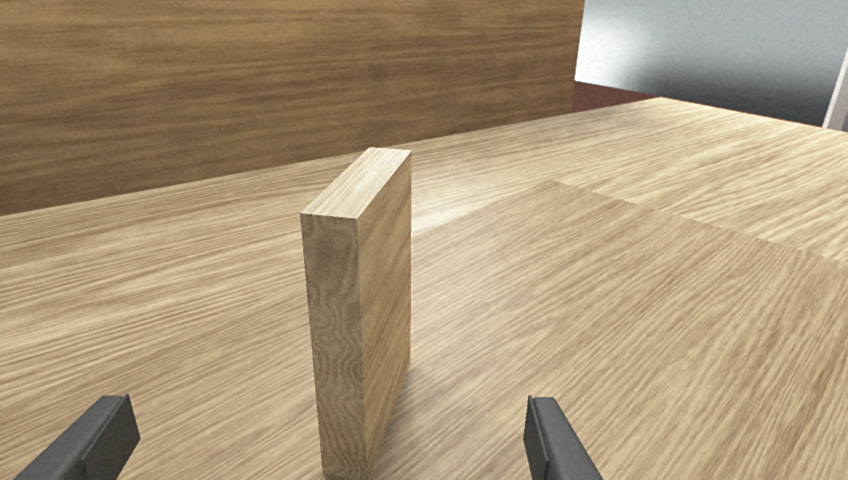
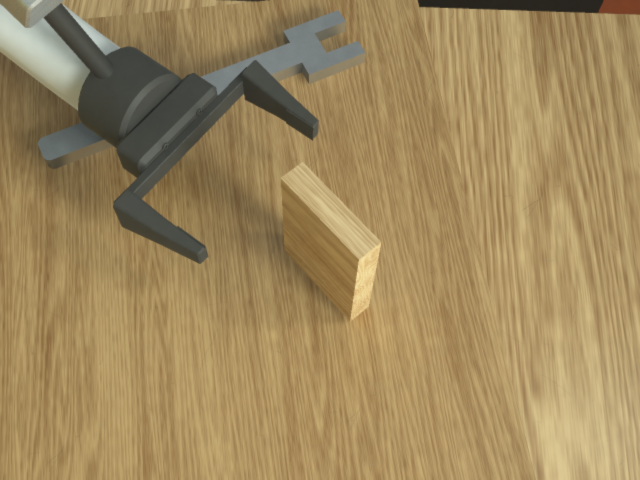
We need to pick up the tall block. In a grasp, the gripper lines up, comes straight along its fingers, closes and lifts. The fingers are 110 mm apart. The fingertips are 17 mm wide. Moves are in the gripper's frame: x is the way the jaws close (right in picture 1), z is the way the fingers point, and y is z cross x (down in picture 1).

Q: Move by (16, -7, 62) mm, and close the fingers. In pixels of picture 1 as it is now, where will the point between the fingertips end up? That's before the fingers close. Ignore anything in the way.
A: (394, 283)

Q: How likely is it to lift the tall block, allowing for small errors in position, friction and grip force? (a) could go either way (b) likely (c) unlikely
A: b
